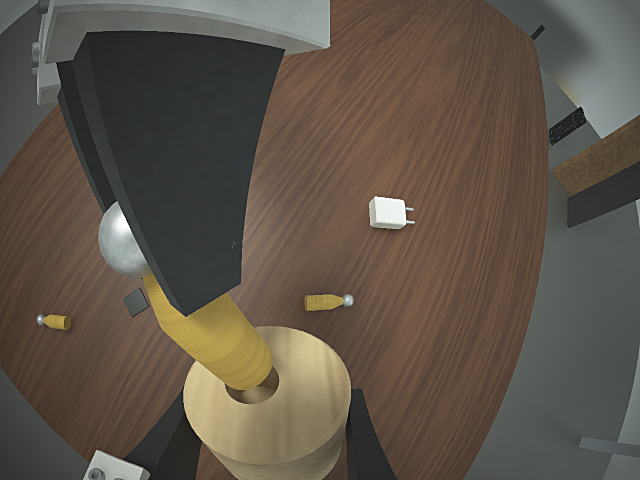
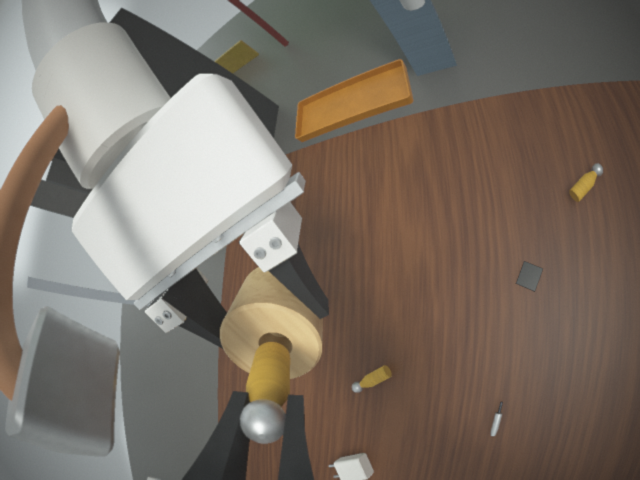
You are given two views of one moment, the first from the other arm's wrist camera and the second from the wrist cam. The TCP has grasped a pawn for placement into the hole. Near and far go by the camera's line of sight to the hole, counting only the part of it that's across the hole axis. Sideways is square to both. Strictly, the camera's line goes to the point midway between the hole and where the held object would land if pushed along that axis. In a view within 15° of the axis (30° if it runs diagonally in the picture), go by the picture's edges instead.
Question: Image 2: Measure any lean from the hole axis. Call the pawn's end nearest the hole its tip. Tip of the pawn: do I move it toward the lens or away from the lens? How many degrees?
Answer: Toward the lens, 19°
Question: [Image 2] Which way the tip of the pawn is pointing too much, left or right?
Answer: It points too much to the left.
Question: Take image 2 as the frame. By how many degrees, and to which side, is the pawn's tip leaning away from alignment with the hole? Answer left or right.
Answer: 2 degrees, left
